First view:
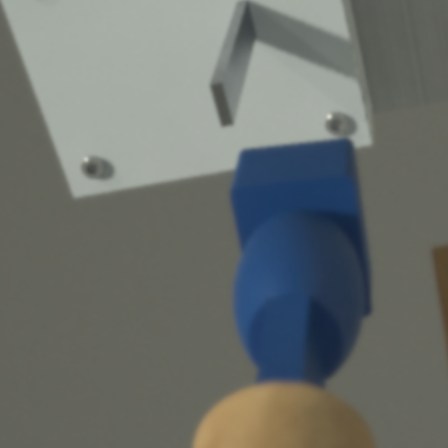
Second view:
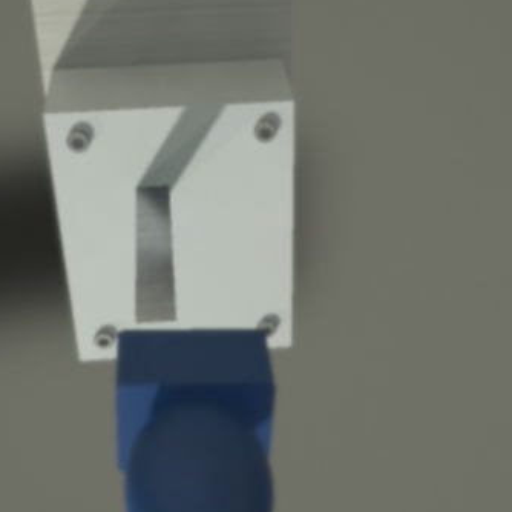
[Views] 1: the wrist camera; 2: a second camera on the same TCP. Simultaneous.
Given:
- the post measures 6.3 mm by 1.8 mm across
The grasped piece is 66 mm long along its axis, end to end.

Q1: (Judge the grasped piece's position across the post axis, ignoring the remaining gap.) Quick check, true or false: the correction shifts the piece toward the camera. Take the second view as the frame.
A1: False
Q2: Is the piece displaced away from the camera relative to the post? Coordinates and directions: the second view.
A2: No
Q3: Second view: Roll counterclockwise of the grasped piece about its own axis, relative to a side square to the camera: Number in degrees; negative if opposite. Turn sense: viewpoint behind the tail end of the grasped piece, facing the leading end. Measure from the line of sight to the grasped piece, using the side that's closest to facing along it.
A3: -4
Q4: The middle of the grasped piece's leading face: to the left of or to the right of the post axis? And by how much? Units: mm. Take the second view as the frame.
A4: Right, 4 mm
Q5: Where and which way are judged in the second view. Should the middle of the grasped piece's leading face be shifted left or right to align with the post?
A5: Left
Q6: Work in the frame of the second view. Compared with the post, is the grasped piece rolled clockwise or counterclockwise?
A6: Clockwise
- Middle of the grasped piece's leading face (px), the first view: (307,211)
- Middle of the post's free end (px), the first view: (221,105)
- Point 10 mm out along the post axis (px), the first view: (213,132)
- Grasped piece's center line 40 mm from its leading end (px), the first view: (289,416)
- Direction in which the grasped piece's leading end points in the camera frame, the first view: [-0.05, -0.51, 0.86]
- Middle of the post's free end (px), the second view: (156,317)
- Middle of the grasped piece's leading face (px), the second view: (191,370)
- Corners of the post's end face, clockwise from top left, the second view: (135,314), (176,311), (176,320), (136,323)
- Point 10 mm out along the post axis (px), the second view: (157,357)
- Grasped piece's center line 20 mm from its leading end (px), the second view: (199,489)
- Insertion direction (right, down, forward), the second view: [-0.10, -0.58, 0.81]
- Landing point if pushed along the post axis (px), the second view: (182,248)
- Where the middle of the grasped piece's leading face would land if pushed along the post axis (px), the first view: (314,121)
